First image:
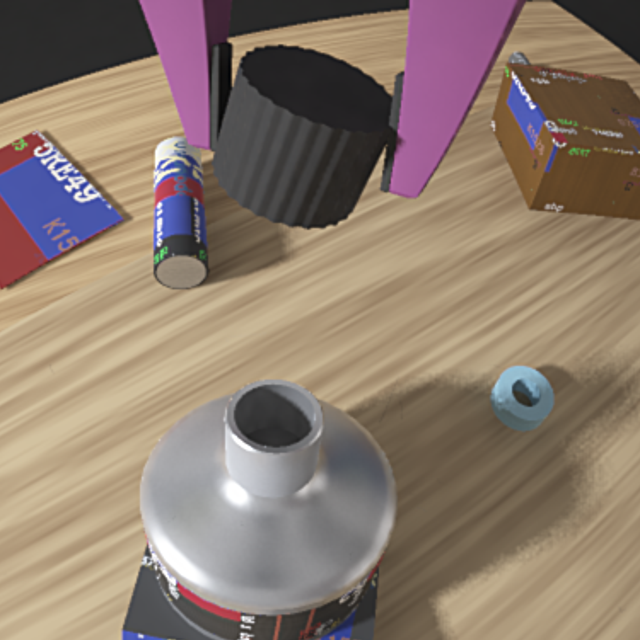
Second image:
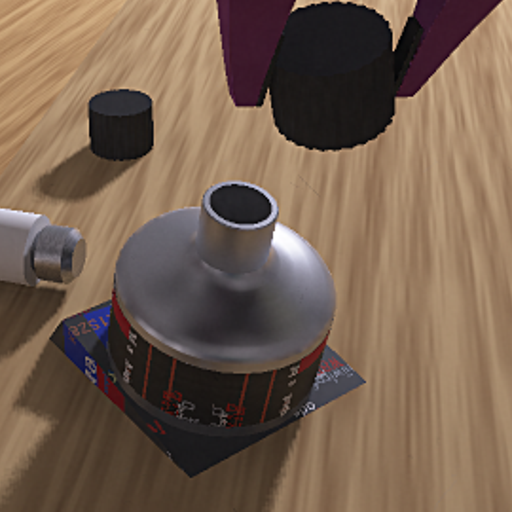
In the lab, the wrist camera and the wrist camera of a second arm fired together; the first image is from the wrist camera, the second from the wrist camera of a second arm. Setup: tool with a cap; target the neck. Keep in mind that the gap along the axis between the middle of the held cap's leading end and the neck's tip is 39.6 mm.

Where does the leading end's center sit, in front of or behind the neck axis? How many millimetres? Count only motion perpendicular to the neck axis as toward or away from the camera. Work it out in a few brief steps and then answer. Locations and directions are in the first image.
The first image: leading end at (285, 178), neck at (274, 414)
The second image: leading end at (333, 111), neck at (240, 204)
Let g be the gap along the axis, d the offset away from the first image's camera, and s the offset to the right in the first image
s ≈ -0.2 mm
In the first image it looks 40.4 mm out along the axis: 0.64 g + 0.77 d = 40.4
In the second image it looks 23.4 mm out along the axis: 0.78 g - 0.39 d - 0.49 s = 23.4
Solving: g = 39.6 mm, d = 19.5 mm
=> Behind, 19.5 mm
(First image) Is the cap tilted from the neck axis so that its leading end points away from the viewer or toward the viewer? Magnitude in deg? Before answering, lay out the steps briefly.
If it were straight, the cap would be seen about 62° from end-on
It's seen about 55° from end-on
Its back end leans 62 - 55 = 7° toward the viewer, so its leading end points away from the viewer
=> Away, 7 degrees
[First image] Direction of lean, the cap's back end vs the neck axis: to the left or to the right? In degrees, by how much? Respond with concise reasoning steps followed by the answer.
Leading end at (285, 178)
10 mm back along its center line: (303, 131)
If it were straight, that would be at (286, 125)
The difference has a component of 16.3 px to the right
At about 6.2 px/mm, that's 16.3 / 6.2 = 2.6 mm
Its back end leans asin(2.6 / 10) = 15° that way, so its leading end points to the left
=> Right, 15 degrees
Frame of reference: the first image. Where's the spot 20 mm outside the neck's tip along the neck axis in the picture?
(279, 338)
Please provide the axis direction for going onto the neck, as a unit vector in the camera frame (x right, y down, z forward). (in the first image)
[0.05, 0.64, 0.76]
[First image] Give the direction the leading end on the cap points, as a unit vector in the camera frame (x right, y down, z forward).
[-0.20, 0.50, 0.84]
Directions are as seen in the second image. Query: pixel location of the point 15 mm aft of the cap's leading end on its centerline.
(328, 54)
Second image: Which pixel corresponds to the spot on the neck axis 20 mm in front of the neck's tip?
(253, 139)
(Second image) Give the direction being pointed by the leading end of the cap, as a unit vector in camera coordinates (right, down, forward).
[0.21, 0.74, 0.64]
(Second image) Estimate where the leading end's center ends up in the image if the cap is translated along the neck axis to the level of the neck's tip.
(298, 248)
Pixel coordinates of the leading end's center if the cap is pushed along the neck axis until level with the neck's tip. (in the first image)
(277, 343)
